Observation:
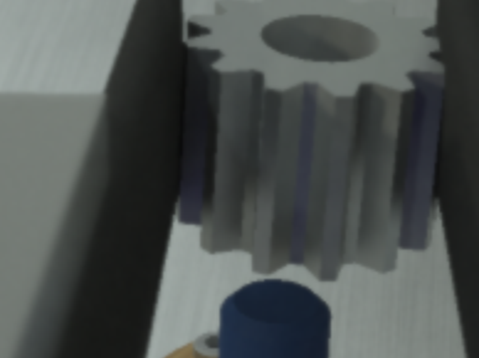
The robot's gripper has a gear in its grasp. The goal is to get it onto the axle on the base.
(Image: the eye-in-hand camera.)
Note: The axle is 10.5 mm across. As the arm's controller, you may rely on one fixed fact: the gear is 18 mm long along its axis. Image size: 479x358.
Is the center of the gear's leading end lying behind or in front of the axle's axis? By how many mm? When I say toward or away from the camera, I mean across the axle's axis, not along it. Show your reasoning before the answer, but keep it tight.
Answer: Leading end at (306, 209), axle at (276, 300)
Gap along the axis ≈ 8.1 mm
Pushed straight on, it lands at (301, 286)
Its miss has a component of 15.3 px away from the viewer
Scale that way ≈ 5.42 px/mm
Offset = 15.3 / 5.42 = 2.8 mm
So: 2.8 mm behind
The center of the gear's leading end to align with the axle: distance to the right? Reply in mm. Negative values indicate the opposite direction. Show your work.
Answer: Leading end at (306, 209), axle at (276, 300)
Gap along the axis ≈ 8.1 mm
Pushed straight on, it lands at (301, 286)
Its miss has a component of 24.5 px to the right
Scale that way ≈ 10.57 px/mm
Offset = 24.5 / 10.57 = 2.3 mm
So: -2.3
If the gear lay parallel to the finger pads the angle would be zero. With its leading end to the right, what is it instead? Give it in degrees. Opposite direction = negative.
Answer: -4
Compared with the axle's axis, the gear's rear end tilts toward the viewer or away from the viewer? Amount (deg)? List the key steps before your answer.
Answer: Leading end at (306, 209)
10 mm back along its center line: (314, 113)
If it were straight, that would be at (311, 111)
The difference has a component of 1.8 px toward the viewer
At about 4.29 px/mm, that's 1.8 / 4.29 = 0.4 mm
Its rear end leans asin(0.4 / 10) = 2° that way, so its leading end points away from the viewer
So: 2 degrees toward
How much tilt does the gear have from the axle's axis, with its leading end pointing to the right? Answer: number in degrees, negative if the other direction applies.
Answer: -1
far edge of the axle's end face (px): (277, 279)
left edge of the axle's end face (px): (233, 298)
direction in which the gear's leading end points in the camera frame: [-0.07, 0.94, 0.32]
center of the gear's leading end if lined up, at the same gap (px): (280, 222)
